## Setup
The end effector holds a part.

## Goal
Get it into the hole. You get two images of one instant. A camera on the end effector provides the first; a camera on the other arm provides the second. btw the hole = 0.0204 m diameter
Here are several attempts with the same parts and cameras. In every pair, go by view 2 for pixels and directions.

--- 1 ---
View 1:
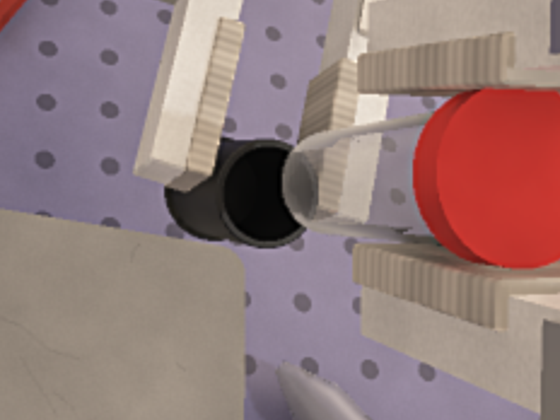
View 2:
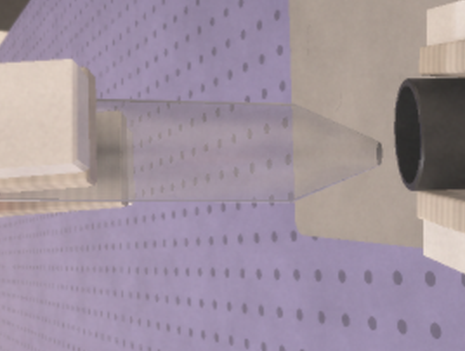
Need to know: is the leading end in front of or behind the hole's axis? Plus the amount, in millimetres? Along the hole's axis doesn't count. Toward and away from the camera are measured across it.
3 mm in front

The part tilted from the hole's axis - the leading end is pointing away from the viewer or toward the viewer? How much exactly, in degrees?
2 degrees away

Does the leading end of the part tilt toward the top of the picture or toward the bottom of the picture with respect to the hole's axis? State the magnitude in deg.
3 degrees down
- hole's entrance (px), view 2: (407, 134)
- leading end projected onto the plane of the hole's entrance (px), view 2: (411, 152)

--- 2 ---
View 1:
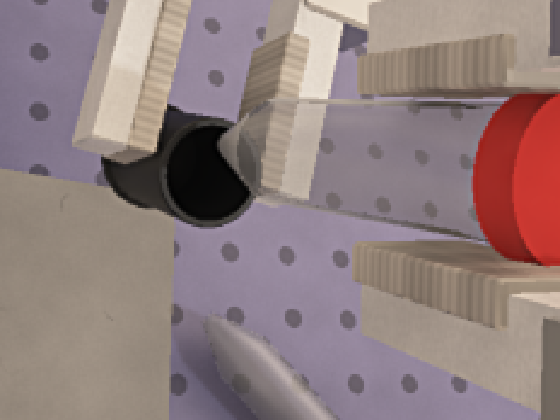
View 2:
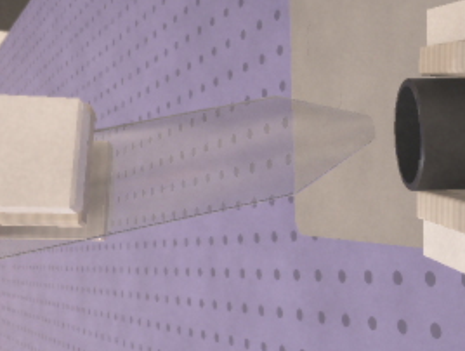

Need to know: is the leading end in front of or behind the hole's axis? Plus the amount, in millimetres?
7 mm in front

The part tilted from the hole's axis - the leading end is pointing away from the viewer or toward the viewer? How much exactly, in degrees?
4 degrees away

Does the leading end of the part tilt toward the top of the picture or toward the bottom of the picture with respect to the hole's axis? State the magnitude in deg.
10 degrees up
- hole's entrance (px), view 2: (407, 134)
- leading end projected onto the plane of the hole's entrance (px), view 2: (415, 126)

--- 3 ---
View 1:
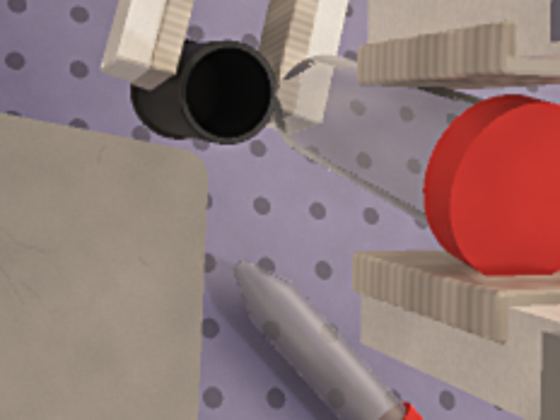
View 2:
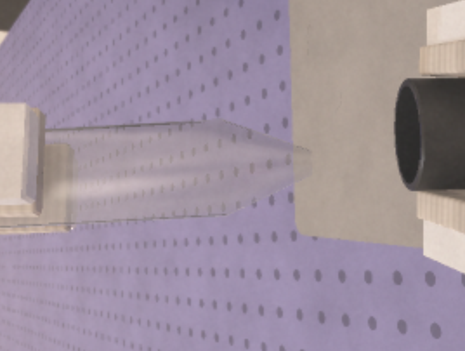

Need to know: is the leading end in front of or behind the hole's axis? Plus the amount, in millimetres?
2 mm in front

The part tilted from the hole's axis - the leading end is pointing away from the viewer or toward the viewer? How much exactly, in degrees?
8 degrees toward

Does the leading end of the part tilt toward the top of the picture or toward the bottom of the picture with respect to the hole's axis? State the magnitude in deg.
1 degree up
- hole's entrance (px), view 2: (407, 134)
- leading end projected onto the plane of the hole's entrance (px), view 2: (410, 158)
